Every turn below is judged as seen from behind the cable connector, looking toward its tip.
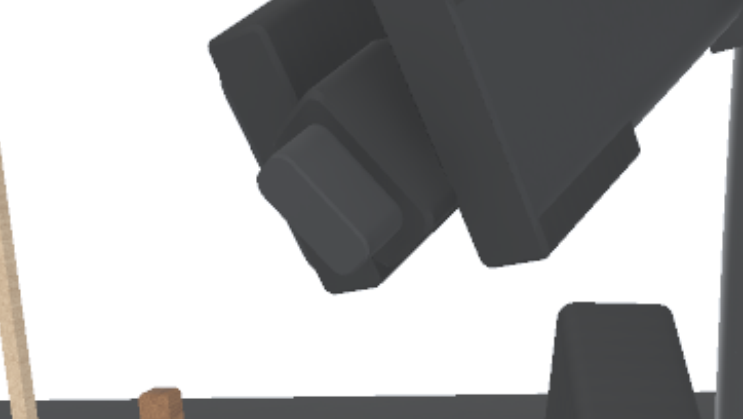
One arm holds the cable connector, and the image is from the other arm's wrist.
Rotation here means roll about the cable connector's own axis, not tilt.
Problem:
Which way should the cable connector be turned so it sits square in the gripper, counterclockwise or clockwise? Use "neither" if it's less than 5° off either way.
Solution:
counterclockwise
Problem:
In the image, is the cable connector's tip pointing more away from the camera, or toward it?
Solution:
toward
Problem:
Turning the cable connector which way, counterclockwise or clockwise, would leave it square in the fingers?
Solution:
counterclockwise
